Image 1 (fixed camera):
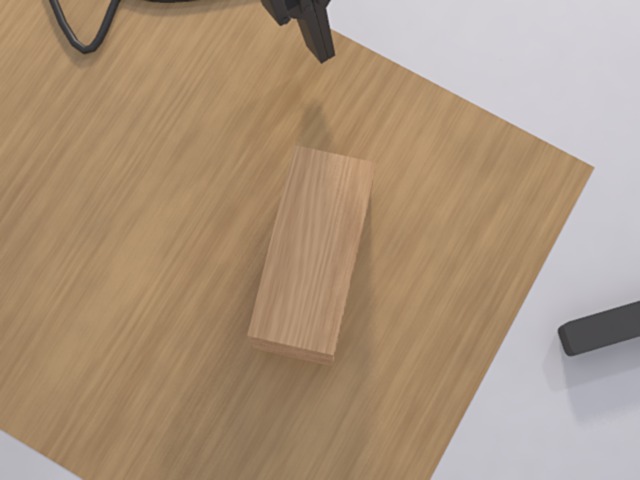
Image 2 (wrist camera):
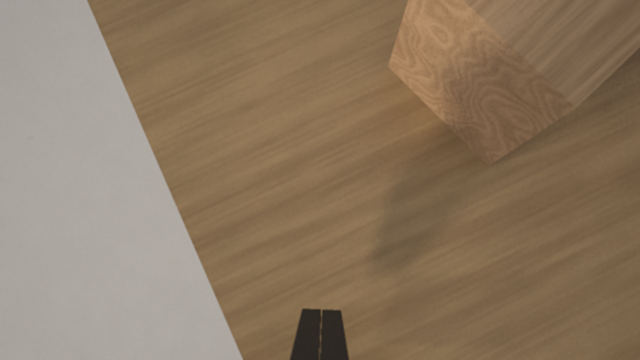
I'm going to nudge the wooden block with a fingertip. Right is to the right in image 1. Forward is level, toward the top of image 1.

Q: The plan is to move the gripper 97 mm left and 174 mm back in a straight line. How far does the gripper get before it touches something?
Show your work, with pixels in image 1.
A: Path of the gripper's tip: [320, 50] to [157, 323]
Height above the table: 21 mm to 21 mm
Nothing is in the way.
Answer: All the way
